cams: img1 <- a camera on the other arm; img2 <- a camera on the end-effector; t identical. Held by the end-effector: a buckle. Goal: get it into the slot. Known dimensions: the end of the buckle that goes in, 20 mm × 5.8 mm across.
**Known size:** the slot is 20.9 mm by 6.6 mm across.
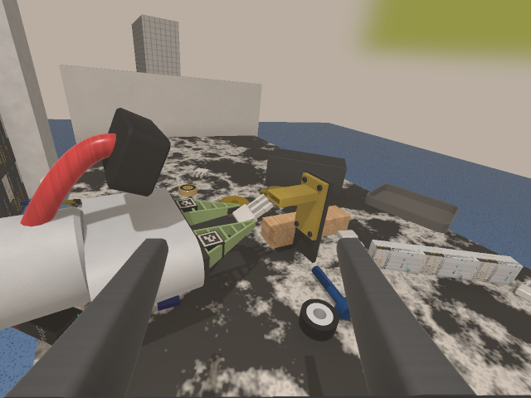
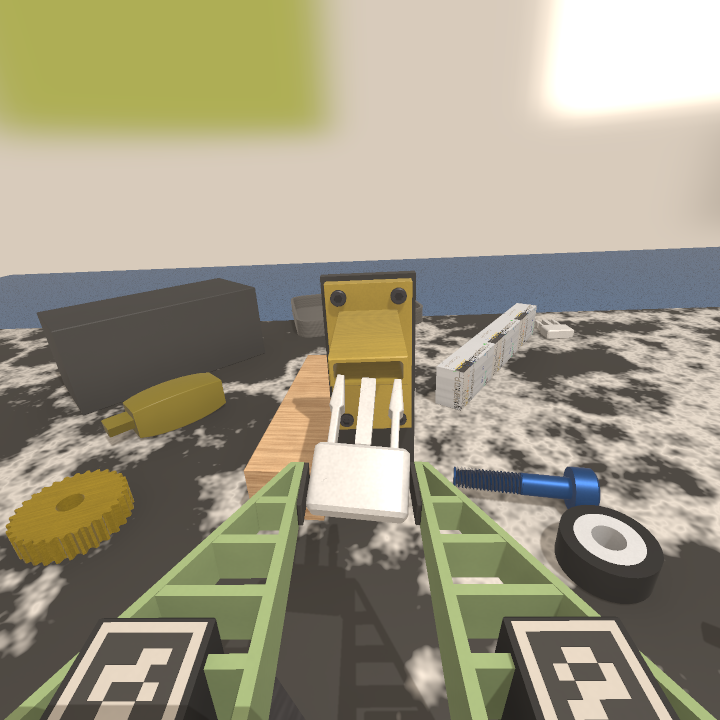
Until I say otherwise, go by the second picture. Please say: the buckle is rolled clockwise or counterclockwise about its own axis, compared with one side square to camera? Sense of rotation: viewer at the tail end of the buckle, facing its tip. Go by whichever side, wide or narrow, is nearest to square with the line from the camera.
Counterclockwise
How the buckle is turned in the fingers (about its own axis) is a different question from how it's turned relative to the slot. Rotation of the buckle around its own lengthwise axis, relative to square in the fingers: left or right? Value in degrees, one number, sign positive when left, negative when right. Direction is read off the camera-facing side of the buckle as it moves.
+1
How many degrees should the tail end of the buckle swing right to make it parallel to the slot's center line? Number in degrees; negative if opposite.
+5
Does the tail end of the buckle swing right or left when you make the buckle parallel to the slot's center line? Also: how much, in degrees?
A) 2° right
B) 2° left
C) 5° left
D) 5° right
D
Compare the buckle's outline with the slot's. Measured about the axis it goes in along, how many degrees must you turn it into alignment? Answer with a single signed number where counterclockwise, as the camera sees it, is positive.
+4 degrees
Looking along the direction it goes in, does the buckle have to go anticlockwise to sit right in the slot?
Yes
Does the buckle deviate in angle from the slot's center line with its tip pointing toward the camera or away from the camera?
Toward
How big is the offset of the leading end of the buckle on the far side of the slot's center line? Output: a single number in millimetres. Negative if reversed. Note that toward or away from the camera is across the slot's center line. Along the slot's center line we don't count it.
+0.2
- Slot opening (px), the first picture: (273, 198)
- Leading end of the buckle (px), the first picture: (268, 199)
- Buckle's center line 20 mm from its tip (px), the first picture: (251, 211)
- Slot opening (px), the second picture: (368, 372)
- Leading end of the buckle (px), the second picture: (369, 381)
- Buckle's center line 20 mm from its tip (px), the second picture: (362, 449)
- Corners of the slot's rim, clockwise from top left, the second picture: (332, 363), (403, 360), (403, 380), (334, 383)
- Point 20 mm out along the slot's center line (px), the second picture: (368, 406)
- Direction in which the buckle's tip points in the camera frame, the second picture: [0.10, -0.84, 0.53]
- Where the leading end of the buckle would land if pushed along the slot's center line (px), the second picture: (369, 372)
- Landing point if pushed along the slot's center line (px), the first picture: (273, 199)
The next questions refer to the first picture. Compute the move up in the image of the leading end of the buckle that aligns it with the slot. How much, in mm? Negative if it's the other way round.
+0.3
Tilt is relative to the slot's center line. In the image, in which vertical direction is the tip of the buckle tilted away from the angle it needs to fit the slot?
Up
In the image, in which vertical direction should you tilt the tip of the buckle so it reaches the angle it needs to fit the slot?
Down
